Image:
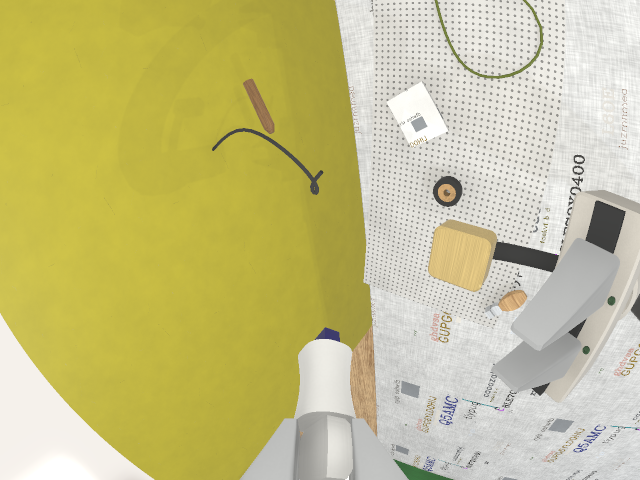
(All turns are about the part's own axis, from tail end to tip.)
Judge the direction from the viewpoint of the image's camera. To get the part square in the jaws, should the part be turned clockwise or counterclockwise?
counterclockwise
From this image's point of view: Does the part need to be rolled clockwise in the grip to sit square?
no
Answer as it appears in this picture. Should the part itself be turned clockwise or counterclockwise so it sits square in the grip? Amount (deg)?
counterclockwise, 28 degrees
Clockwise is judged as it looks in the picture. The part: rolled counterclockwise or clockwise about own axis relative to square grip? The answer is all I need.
clockwise
